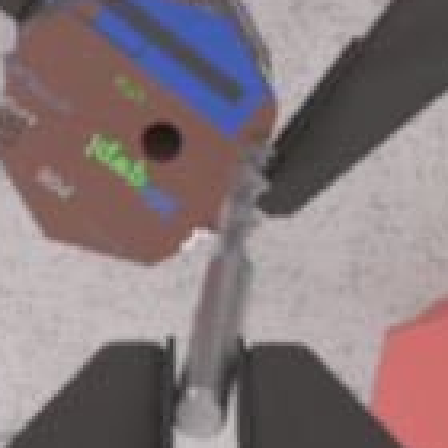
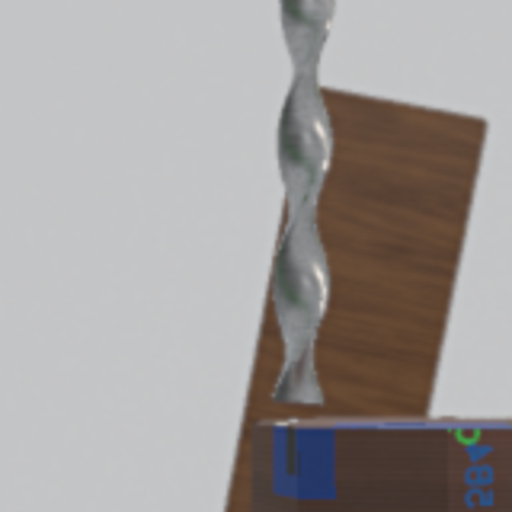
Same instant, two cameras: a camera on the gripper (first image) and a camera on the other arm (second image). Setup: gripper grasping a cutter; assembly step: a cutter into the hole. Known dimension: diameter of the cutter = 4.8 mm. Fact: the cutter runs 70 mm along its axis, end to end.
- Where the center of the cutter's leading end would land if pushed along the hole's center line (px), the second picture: (298, 424)
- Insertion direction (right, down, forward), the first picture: [0.03, -0.30, 0.95]
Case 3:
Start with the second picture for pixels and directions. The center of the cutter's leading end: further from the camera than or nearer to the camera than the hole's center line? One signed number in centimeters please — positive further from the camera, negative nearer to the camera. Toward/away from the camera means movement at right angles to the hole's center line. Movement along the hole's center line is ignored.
-0.63
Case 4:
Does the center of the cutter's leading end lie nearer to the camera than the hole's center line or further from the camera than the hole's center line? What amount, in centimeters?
0.63 cm nearer
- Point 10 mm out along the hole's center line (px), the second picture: (406, 309)
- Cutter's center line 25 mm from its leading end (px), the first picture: (239, 223)
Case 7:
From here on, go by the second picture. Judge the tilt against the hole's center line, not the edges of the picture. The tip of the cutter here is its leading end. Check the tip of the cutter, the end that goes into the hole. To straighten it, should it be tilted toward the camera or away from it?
Away from it
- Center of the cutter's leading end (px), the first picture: (255, 148)
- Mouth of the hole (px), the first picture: (161, 142)
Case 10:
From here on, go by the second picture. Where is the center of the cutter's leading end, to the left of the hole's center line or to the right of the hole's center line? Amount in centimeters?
0.94 cm left
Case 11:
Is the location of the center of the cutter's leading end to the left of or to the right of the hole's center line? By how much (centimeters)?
0.94 cm left
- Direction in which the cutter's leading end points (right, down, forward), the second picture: [-0.02, 1.00, -0.05]
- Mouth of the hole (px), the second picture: (406, 422)
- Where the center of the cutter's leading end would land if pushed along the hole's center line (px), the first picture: (255, 144)
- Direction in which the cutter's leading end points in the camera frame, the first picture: [0.12, -0.38, 0.92]
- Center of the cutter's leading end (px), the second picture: (298, 403)
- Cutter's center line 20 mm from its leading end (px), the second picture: (303, 171)
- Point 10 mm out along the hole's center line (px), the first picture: (159, 162)
